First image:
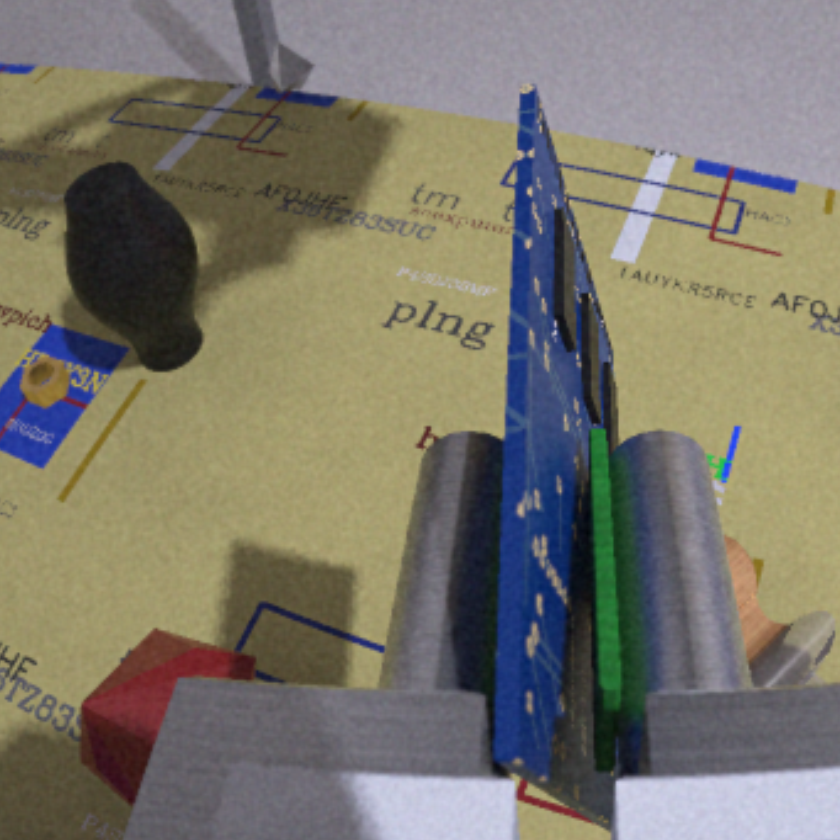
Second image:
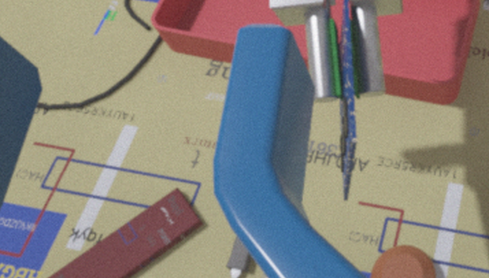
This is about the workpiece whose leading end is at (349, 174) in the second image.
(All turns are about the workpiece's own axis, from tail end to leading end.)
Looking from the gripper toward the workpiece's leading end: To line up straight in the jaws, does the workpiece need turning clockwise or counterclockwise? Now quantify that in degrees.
12° clockwise
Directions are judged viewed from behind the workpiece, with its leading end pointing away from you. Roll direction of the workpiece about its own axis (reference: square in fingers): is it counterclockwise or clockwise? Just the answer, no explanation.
Counterclockwise
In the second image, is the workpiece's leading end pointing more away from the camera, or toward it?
Toward
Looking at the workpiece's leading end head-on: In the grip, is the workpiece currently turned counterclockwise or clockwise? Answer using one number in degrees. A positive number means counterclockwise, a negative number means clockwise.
-12
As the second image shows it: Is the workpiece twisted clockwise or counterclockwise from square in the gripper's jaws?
Clockwise
